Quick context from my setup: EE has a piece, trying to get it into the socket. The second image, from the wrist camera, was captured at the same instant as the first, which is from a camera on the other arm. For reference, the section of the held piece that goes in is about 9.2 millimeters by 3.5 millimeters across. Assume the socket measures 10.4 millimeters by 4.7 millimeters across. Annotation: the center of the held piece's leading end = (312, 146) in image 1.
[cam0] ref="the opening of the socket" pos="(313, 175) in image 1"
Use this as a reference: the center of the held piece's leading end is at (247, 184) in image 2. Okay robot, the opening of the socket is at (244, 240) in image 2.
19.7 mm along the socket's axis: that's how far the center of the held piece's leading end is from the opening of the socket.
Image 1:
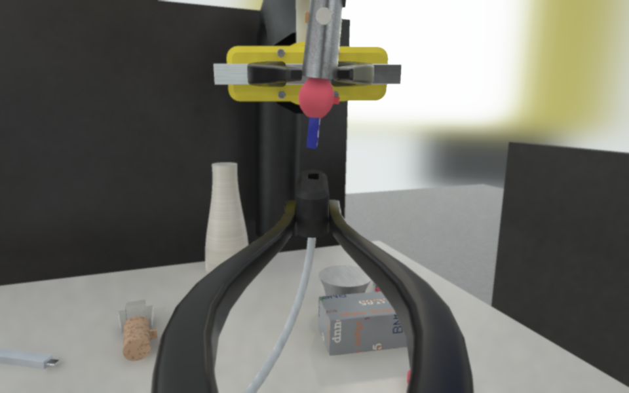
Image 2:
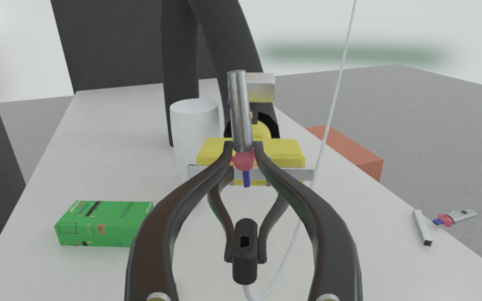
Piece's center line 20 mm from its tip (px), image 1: (317, 89)
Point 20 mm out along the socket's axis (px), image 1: (313, 130)
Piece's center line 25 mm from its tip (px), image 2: (243, 145)
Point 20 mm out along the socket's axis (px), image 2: (244, 208)
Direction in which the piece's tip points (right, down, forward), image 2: [0.10, 0.94, 0.32]
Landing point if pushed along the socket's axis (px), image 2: (247, 213)
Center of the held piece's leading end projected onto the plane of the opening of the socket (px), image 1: (312, 197)
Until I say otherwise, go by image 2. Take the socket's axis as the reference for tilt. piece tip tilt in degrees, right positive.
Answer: 6
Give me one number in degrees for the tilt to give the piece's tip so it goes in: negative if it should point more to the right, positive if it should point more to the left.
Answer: +6°
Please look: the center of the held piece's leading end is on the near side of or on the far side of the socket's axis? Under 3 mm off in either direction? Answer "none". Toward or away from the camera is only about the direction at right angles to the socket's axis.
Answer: Far side
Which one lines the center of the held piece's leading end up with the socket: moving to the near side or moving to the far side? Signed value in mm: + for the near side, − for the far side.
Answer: 28.6
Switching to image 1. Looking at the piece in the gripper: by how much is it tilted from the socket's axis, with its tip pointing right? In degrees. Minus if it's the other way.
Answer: -6
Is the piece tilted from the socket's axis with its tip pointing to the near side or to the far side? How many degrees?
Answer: Near side, 1 deg
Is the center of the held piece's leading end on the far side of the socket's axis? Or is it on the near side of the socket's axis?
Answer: Near side
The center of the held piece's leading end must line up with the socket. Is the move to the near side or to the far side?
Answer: Far side
